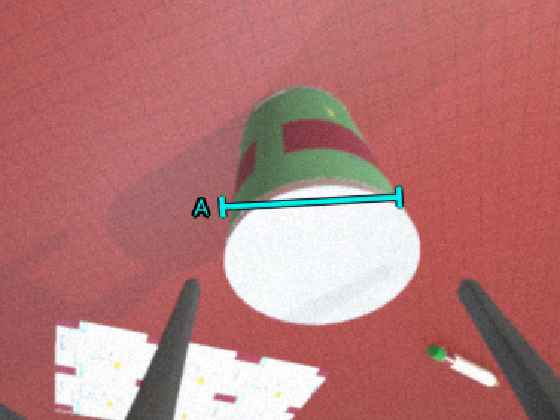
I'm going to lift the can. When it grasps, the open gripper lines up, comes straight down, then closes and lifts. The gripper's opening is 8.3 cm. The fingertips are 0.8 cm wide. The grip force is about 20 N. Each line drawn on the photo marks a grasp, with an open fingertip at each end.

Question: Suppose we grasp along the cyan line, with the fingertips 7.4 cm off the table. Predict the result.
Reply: It's held firmly, and lifts cleanly.
